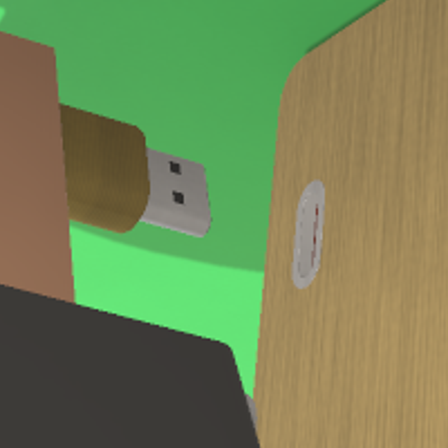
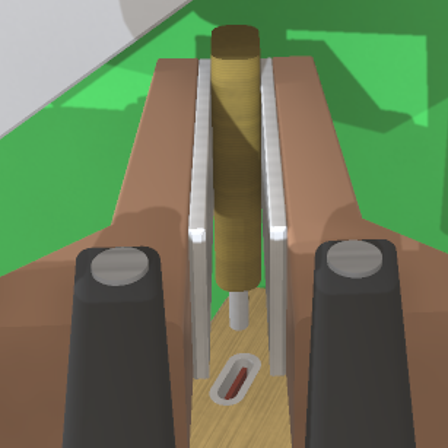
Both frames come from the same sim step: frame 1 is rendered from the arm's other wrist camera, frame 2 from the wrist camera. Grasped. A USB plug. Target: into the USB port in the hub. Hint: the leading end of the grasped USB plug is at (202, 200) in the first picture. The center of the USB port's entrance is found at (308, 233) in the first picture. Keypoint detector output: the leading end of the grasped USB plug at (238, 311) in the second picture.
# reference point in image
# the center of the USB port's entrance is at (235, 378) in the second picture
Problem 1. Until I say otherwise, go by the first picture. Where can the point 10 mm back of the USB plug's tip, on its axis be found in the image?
(103, 172)
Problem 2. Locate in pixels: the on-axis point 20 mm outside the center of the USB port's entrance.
(116, 178)
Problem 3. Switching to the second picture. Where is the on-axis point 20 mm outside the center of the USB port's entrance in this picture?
(233, 258)
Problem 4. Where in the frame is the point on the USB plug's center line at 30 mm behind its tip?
(236, 112)
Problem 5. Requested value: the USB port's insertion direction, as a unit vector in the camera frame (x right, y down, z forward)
[-0.02, 0.92, 0.39]
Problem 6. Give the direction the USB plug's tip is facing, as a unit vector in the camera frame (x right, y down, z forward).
[-0.02, 0.92, 0.39]
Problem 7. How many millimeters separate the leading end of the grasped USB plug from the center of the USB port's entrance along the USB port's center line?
11.5 mm
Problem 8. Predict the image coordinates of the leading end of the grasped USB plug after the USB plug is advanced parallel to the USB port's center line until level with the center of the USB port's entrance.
(239, 379)
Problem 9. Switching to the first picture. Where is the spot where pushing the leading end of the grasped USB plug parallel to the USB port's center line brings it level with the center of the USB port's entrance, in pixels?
(312, 232)
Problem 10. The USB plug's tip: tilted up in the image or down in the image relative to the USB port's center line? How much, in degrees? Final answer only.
0°
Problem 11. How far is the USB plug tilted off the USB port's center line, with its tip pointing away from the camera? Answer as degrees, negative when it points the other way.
0
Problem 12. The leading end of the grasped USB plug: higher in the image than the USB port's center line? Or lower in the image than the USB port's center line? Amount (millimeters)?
Higher, 0.2 mm
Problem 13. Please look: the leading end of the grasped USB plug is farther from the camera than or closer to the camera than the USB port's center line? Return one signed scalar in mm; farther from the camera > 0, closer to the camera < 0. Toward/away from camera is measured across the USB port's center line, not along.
-0.6
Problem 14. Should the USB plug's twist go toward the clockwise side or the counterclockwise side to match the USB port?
clockwise
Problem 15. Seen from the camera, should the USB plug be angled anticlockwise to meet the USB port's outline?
No
